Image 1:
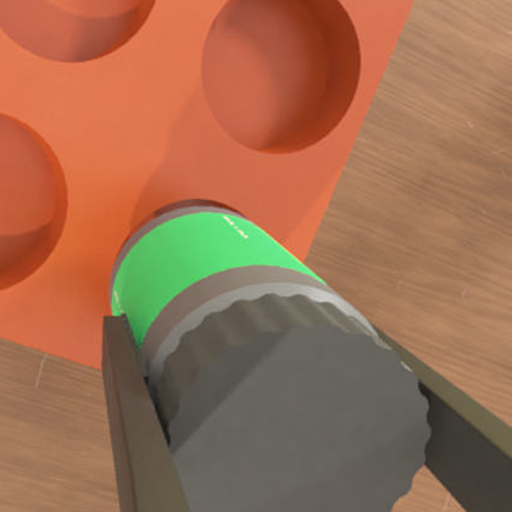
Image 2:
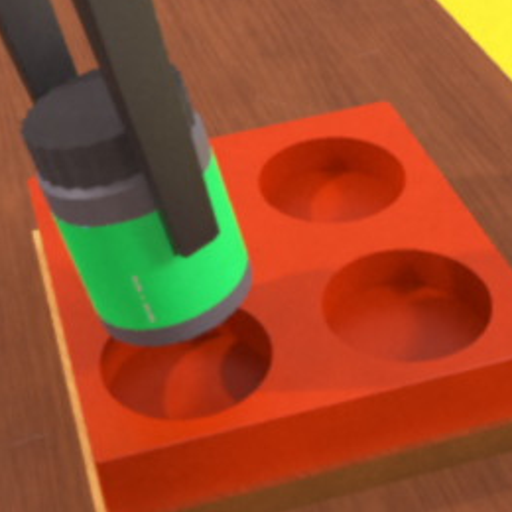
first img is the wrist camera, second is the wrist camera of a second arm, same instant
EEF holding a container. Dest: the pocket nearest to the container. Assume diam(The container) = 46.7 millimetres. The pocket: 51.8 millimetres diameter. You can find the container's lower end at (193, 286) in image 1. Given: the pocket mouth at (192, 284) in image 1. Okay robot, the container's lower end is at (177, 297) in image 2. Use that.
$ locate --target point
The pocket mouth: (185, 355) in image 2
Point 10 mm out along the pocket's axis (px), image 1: (207, 293)
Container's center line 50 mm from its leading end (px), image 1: (262, 390)
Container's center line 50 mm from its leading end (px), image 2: (120, 154)
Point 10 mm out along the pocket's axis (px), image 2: (182, 331)
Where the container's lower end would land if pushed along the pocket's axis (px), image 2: (183, 336)
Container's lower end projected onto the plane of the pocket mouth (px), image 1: (169, 271)
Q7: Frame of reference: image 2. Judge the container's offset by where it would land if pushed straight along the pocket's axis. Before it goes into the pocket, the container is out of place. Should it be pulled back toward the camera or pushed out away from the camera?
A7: Pulled back
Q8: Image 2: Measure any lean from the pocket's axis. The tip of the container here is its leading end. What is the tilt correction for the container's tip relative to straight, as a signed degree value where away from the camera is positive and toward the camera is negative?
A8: +6°
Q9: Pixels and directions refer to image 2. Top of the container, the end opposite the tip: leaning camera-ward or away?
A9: Away
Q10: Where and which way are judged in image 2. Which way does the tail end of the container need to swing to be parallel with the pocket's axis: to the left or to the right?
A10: Right
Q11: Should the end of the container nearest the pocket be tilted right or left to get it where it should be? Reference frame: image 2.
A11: left
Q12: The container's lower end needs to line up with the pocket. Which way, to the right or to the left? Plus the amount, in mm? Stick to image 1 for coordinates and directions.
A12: Right, 7.3 mm
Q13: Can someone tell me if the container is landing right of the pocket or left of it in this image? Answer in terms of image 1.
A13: It's landing left of it.
